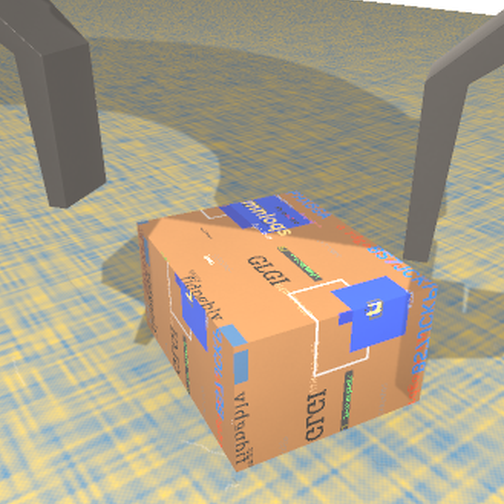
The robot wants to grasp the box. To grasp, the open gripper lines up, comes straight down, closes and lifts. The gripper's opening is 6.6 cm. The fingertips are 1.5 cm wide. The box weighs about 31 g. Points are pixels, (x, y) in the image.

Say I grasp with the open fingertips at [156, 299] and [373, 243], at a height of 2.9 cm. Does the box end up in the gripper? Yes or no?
Yes
